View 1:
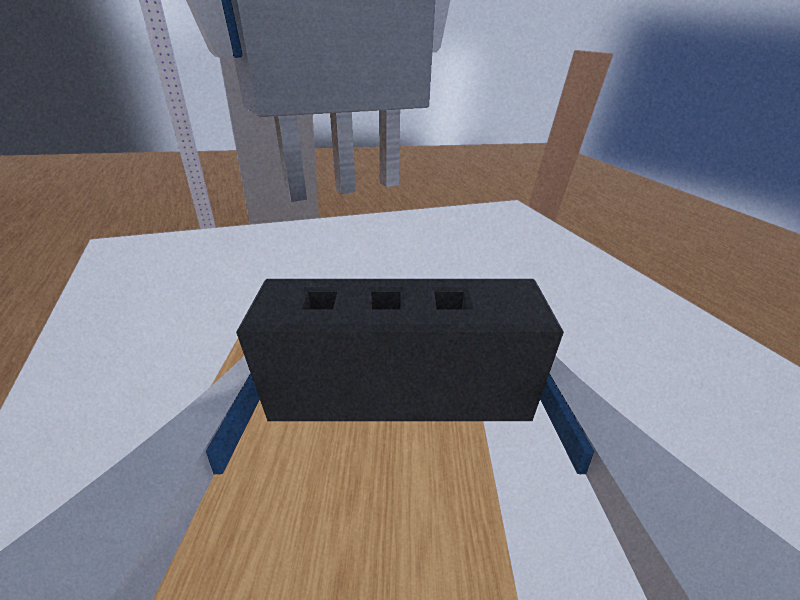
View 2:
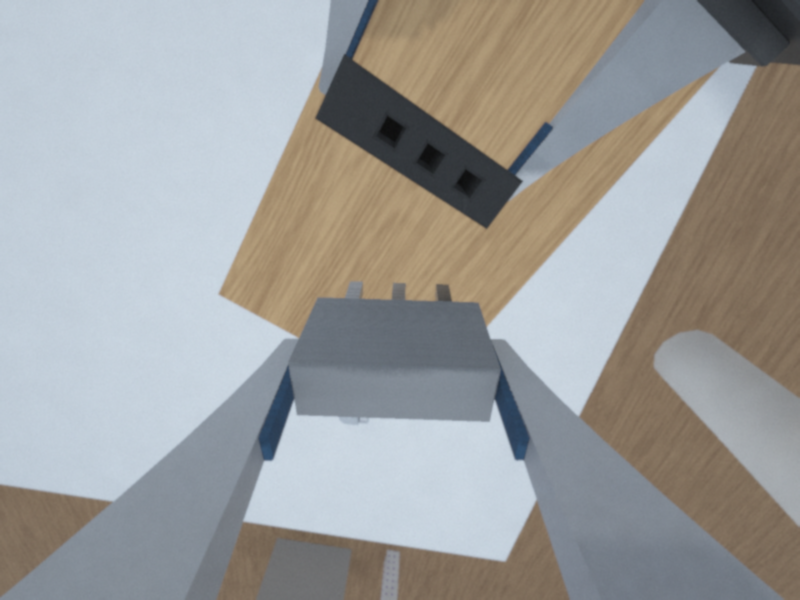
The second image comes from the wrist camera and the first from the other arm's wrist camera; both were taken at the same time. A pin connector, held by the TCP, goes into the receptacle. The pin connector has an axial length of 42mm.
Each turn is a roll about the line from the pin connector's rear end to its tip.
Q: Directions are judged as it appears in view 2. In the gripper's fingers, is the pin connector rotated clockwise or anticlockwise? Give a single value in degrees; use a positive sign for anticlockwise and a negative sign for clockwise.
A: -0.8
